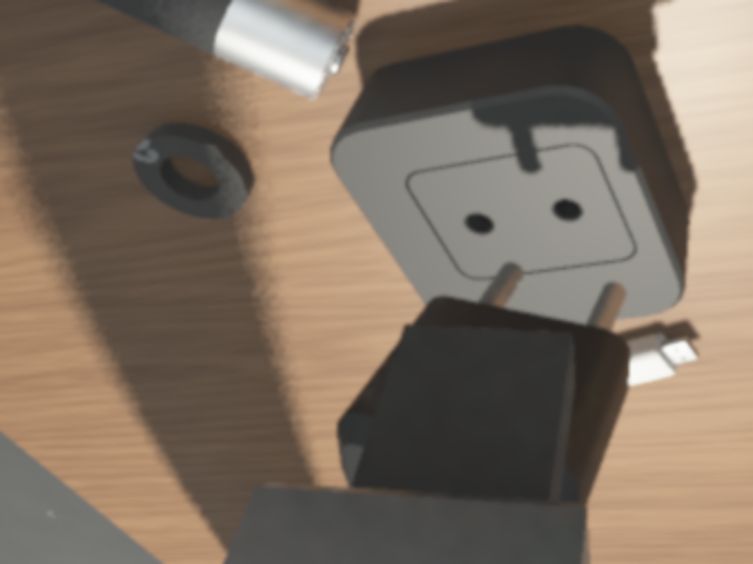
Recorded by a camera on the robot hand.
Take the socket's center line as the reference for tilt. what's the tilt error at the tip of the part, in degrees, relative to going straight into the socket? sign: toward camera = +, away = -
-12°
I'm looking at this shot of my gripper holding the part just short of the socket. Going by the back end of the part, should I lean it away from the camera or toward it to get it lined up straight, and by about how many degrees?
Away from the camera, 12°
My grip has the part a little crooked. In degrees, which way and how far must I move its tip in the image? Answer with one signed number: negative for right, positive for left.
11°
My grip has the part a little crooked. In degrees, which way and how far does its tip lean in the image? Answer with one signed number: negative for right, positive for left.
-11°
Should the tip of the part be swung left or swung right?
It should be swung left.
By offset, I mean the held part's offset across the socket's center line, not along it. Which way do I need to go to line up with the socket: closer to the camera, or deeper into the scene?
Deeper into the scene.
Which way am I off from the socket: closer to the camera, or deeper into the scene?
Closer to the camera.
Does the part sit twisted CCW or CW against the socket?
It sits twisted 18° CW.
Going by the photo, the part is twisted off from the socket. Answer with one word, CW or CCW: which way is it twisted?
CW
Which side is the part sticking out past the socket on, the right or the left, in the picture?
right
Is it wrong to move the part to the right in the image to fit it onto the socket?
Yes
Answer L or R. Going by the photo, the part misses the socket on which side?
R
